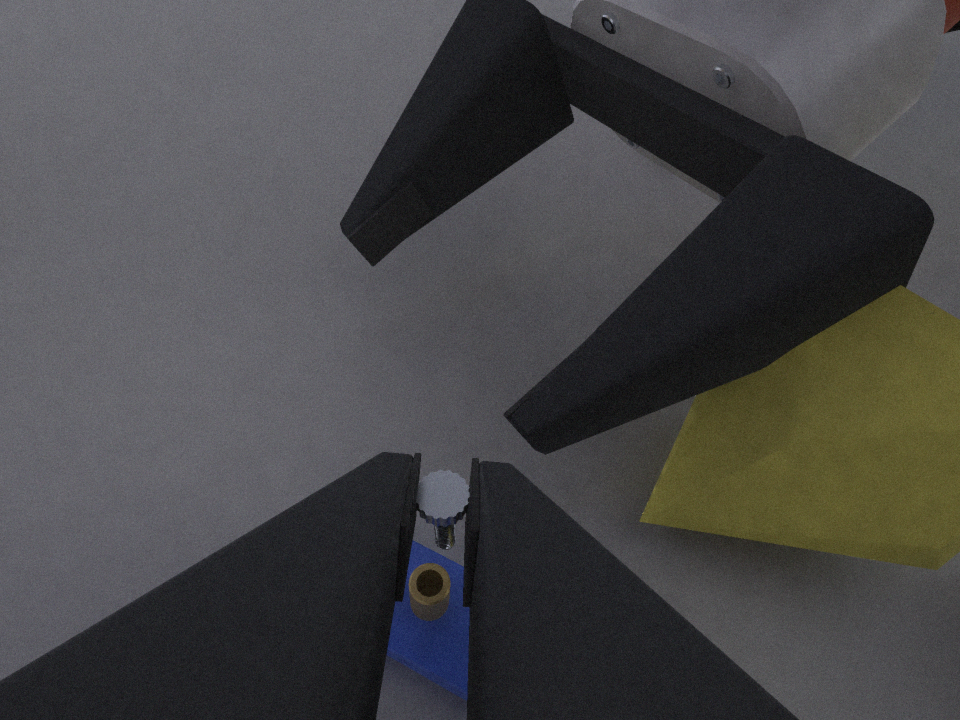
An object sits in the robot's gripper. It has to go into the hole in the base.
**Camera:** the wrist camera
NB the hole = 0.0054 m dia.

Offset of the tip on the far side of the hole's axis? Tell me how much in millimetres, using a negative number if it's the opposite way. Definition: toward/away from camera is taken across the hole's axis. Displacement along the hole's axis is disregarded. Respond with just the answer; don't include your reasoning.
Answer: 5.7
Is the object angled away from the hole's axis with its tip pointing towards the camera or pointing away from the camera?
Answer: towards
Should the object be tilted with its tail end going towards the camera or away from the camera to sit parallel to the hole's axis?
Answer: towards
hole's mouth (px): (429, 583)
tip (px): (445, 541)
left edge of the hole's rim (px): (416, 582)
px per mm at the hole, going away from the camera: 5.1
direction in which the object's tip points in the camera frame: [-0.02, 0.65, 0.76]
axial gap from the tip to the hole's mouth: 8.1 mm
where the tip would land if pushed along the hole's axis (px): (444, 555)
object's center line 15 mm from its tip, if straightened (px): (446, 510)
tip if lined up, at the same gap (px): (429, 569)
